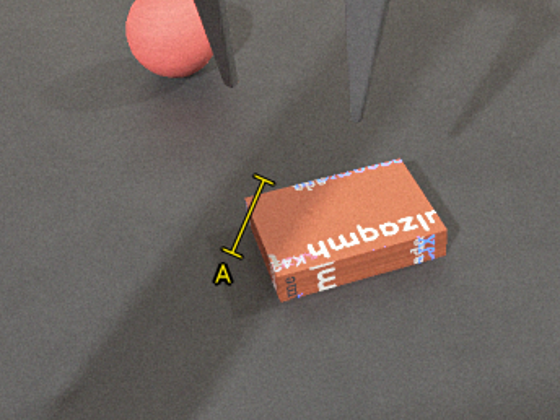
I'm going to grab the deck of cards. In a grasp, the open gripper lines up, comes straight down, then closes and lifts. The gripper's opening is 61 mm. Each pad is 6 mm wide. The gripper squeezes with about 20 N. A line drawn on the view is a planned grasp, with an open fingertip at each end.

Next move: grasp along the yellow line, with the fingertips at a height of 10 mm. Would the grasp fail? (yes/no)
yes
